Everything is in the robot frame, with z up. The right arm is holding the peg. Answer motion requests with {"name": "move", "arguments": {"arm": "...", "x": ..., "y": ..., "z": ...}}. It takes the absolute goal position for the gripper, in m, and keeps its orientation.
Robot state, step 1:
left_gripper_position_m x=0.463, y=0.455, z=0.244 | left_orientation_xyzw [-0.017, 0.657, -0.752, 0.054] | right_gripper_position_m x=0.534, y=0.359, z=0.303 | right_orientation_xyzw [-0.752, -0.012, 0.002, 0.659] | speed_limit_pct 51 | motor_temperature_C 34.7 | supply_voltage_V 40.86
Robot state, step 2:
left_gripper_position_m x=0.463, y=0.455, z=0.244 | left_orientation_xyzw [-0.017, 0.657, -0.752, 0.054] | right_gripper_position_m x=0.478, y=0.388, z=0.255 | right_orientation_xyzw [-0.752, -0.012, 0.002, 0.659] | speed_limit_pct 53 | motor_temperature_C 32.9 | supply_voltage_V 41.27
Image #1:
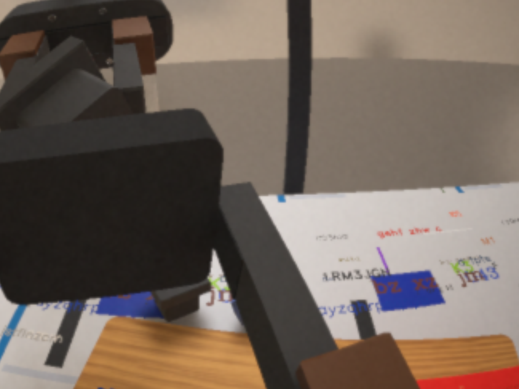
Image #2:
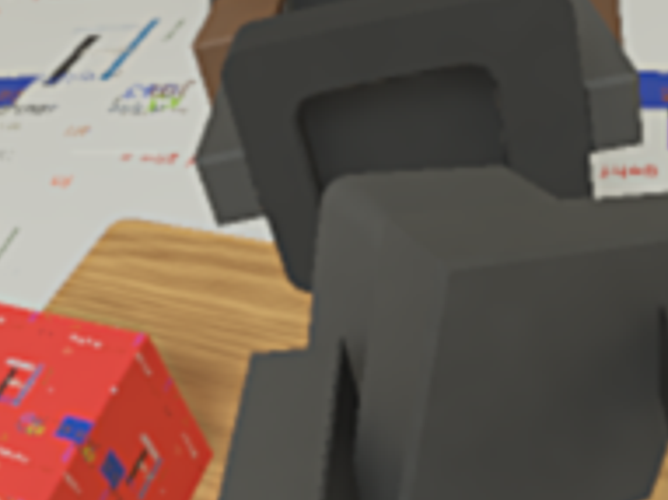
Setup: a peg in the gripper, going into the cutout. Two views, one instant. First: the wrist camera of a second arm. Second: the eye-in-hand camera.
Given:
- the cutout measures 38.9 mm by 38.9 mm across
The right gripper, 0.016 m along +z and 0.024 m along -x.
{"name": "move", "arguments": {"arm": "right", "x": 0.454, "y": 0.388, "z": 0.271}}
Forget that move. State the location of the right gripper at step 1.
x=0.534, y=0.359, z=0.303
